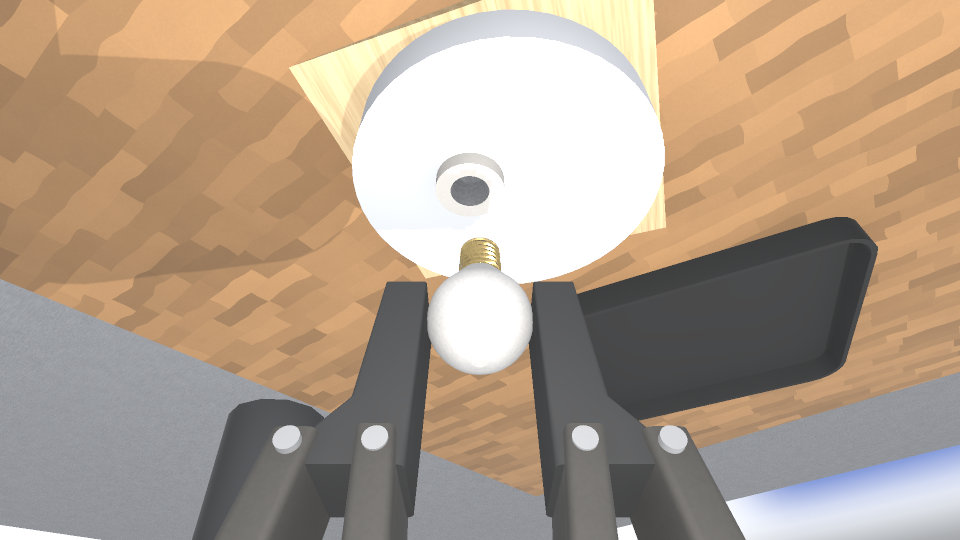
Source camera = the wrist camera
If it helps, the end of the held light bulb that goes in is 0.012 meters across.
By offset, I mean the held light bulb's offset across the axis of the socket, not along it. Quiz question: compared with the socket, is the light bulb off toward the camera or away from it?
Away from it
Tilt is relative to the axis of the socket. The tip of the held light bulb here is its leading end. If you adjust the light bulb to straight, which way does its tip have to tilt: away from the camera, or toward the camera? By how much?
Toward the camera, 9 degrees
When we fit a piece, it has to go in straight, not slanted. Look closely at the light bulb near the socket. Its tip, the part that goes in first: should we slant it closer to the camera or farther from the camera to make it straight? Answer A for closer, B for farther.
A
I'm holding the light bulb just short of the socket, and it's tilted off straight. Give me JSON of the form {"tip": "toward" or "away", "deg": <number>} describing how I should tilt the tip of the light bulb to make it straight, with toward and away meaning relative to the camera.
{"tip": "toward", "deg": 9}
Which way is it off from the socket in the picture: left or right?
Right
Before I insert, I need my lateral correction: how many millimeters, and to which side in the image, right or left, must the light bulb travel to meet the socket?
3 mm, left
